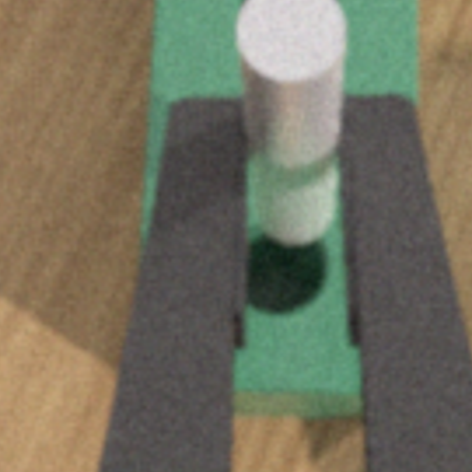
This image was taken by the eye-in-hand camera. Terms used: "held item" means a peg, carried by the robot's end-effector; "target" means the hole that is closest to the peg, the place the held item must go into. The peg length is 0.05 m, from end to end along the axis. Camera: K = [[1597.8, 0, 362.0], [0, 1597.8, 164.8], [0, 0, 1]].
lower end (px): (294, 206)
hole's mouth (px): (276, 264)
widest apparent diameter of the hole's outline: 99 px
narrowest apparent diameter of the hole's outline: 95 px
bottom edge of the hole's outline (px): (275, 313)
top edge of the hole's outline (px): (276, 217)
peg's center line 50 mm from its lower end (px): (291, 31)
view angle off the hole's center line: 14 degrees
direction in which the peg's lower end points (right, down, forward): [-0.04, 0.30, 0.95]
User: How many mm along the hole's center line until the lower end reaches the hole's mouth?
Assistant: Hard to tell from nearly end-on: about 0 to 15 mm. A side view would help.
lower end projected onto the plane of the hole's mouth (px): (294, 231)
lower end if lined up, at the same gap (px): (274, 240)
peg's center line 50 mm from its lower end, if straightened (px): (291, 31)
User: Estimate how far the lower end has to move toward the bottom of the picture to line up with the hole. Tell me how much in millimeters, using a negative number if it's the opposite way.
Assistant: 3.9
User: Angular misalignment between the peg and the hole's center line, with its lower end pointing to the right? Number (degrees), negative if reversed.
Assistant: 0
